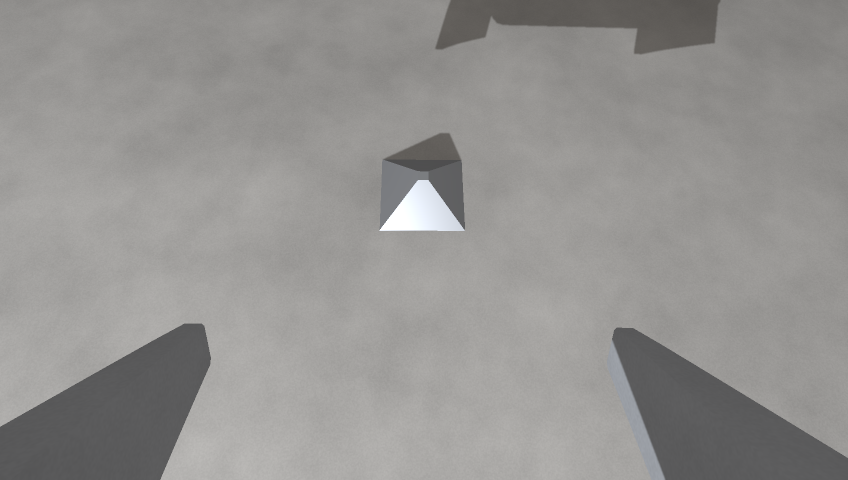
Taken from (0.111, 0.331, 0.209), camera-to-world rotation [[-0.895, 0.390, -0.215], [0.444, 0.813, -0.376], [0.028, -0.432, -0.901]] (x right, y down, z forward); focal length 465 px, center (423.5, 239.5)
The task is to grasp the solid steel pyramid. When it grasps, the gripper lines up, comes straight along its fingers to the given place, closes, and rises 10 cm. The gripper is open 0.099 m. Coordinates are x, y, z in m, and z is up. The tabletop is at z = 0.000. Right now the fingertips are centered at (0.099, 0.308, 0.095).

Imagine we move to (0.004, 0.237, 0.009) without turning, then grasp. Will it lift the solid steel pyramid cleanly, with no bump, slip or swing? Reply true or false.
false

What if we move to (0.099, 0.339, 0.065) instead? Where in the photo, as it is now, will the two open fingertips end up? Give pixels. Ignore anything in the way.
(280, 469) and (636, 470)

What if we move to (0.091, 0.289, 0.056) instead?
(261, 309) and (553, 312)

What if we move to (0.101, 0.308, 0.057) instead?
(249, 372) and (560, 374)

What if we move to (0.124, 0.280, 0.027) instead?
(194, 345) and (450, 348)

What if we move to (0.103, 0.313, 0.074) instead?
(229, 381) and (582, 384)

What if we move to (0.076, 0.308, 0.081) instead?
(309, 317) and (657, 321)

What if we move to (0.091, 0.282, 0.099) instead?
(206, 237) and (584, 242)
